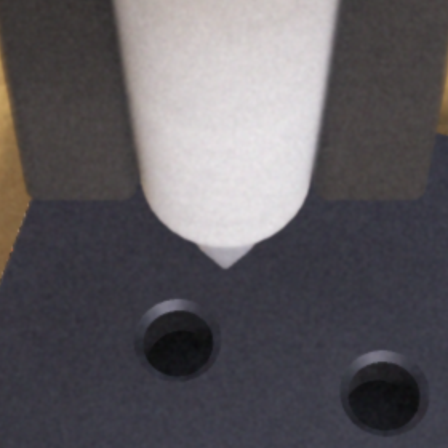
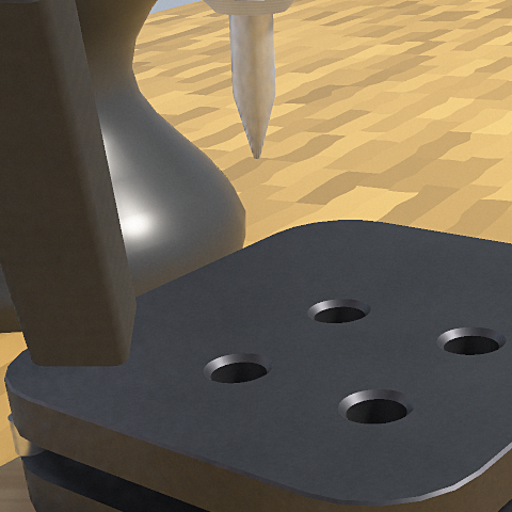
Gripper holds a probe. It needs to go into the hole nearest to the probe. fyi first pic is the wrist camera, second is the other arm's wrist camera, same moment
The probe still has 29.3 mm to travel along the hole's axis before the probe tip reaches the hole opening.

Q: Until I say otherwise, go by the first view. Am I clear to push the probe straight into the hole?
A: No. Tilt the probe's back end 3° farther from the camera, pivoting on its tip. Move the probe 5.8 mm left and 3.9 mm farther from the camera. Then slide it straight in.
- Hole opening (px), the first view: (177, 340)
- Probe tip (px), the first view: (225, 263)
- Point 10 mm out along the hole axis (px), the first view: (172, 308)
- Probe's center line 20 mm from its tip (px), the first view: (225, 174)
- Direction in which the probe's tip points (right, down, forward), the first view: [0.00, 0.37, 0.93]
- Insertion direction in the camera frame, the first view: [0.02, 0.41, 0.91]
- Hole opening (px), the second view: (238, 367)
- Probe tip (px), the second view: (257, 157)
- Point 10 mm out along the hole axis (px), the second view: (230, 303)
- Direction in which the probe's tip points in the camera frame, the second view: [0.01, 0.89, 0.45]
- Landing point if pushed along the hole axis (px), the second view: (275, 352)
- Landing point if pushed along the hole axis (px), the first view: (230, 366)
